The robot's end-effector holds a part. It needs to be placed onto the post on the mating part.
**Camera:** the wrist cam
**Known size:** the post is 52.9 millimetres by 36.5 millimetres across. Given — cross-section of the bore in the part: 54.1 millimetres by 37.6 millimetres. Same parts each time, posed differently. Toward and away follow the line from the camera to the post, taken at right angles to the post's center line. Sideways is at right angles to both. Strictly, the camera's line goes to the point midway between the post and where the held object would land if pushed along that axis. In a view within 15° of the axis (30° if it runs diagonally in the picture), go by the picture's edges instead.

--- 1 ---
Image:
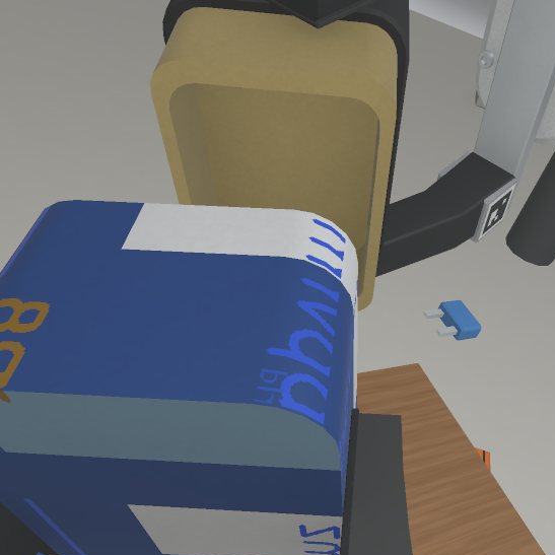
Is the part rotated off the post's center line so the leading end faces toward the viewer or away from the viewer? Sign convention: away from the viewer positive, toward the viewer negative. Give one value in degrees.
+5
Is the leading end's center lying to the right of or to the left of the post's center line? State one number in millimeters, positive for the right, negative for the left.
-4.1
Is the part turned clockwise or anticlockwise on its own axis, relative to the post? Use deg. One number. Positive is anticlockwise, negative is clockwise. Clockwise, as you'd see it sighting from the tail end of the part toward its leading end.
+4
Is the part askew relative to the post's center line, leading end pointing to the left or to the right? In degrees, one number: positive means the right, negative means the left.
+2
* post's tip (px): (281, 214)
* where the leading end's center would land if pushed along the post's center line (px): (255, 229)
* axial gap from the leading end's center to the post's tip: 29.3 mm

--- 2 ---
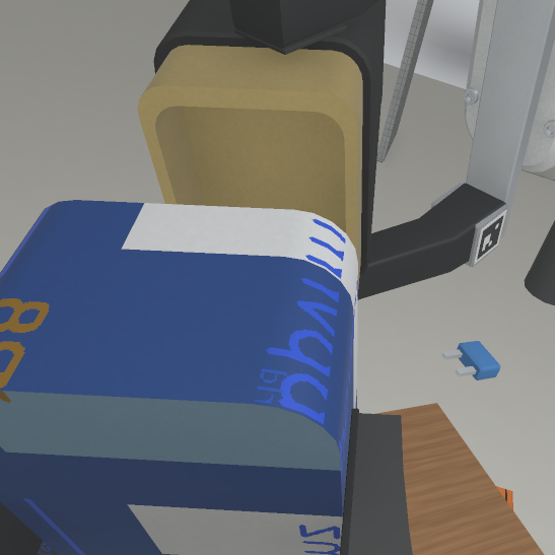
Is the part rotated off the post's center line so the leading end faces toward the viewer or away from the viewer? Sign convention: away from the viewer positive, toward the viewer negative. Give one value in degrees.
0
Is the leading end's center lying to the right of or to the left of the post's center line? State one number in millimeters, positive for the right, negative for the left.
0.0
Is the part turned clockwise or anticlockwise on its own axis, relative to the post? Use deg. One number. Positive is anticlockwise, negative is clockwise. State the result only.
0
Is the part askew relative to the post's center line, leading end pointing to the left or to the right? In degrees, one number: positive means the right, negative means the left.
0
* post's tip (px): (263, 226)
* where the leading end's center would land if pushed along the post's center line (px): (263, 226)
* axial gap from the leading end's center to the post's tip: 33.7 mm

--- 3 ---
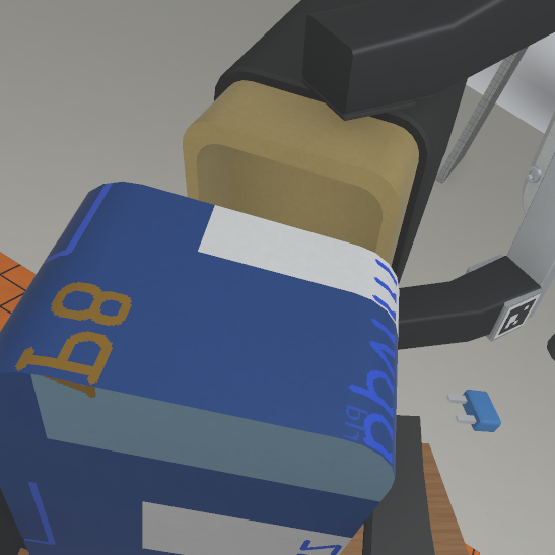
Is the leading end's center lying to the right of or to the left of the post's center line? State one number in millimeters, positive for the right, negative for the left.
-1.1
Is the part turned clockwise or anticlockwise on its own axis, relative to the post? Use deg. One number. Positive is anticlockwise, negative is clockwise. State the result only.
-8
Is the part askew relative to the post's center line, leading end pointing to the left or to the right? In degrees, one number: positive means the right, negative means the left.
-11
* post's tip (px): (283, 275)
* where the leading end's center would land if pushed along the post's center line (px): (282, 263)
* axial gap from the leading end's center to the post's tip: 24.5 mm
